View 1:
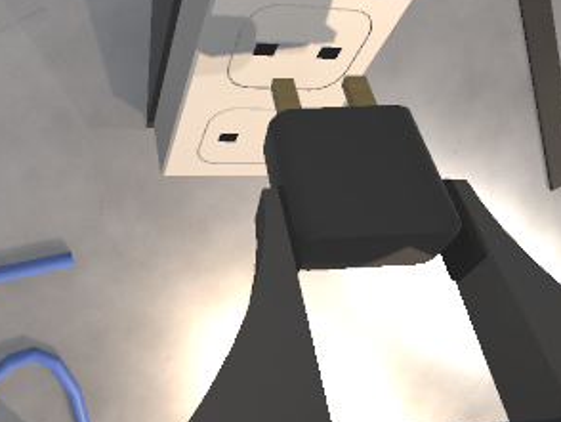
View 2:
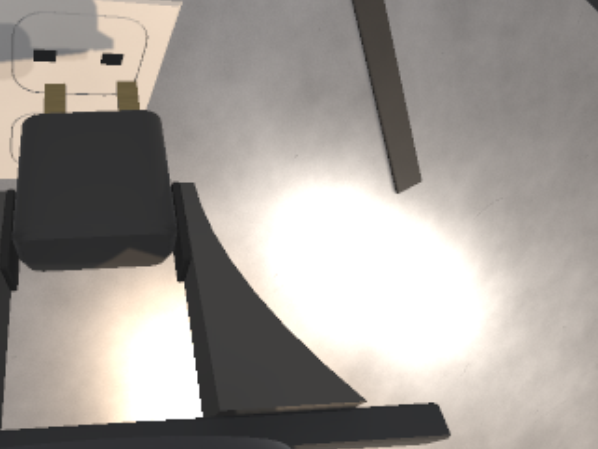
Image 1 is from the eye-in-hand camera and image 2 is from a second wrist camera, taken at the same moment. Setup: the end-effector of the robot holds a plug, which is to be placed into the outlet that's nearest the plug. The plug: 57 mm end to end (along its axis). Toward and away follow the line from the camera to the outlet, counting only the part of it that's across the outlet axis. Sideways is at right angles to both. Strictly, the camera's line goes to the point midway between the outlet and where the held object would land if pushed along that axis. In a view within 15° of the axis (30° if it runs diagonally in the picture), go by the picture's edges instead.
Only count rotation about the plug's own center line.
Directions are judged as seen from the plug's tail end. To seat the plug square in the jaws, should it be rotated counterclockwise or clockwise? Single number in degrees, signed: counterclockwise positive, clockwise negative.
0.0
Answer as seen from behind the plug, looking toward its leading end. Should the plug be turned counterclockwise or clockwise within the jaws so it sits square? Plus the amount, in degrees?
0.0 degrees
